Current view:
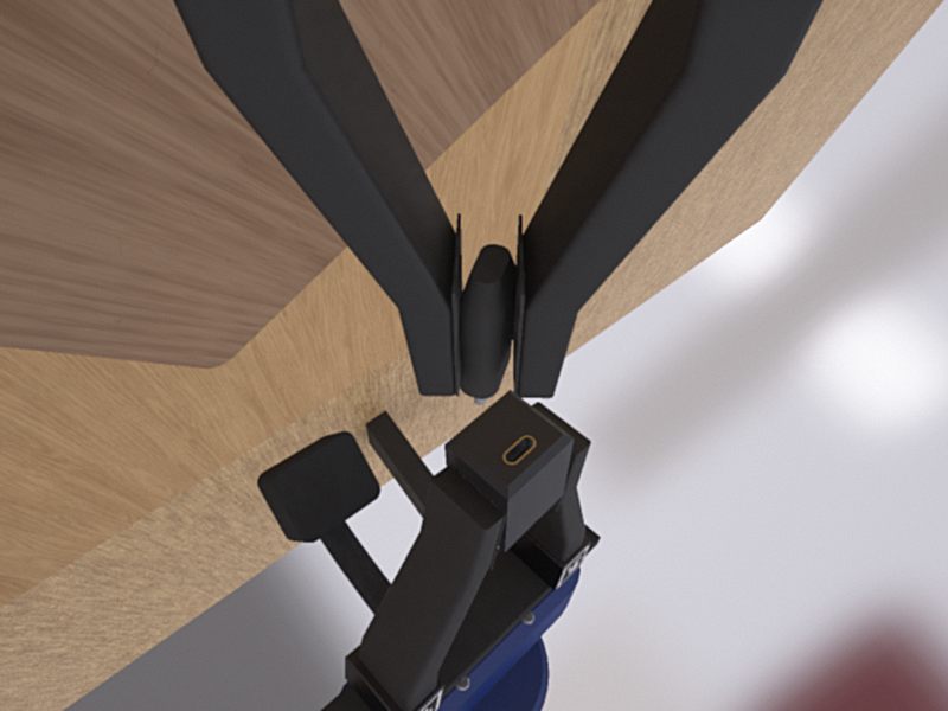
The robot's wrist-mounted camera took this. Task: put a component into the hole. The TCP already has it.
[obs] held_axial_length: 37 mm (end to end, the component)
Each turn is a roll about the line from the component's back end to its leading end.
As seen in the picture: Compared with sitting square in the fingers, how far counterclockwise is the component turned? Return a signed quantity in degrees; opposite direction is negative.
-17

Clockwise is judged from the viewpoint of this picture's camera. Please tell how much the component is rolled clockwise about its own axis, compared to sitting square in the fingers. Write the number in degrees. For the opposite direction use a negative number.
17
